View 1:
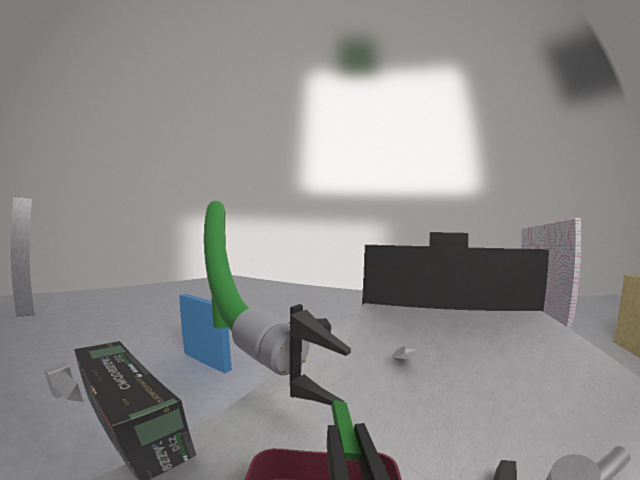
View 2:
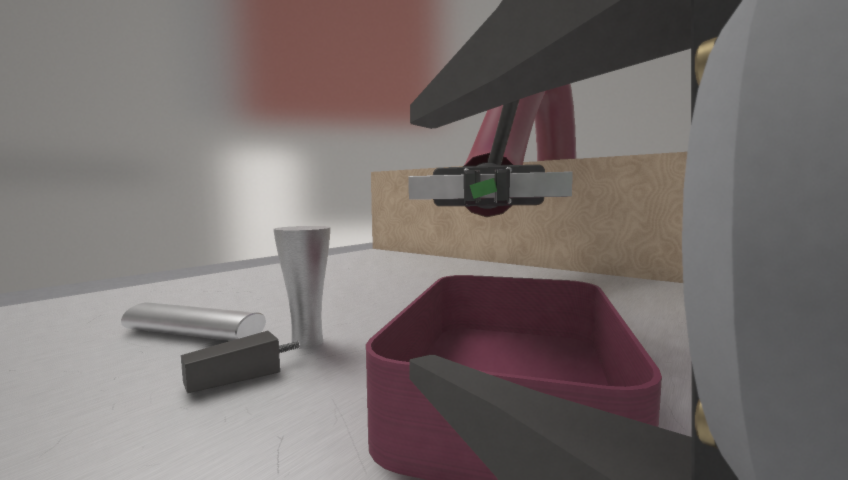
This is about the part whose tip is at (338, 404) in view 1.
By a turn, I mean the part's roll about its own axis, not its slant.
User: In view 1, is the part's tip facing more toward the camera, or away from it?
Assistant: away

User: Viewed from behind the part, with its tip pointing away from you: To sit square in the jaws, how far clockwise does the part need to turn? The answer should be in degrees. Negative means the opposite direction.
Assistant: -16

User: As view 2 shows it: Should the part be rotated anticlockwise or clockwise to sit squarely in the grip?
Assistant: clockwise

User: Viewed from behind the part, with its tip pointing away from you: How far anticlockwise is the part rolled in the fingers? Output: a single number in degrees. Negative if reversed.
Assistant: -16

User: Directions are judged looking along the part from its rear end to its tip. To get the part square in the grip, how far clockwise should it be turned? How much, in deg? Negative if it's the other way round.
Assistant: -16
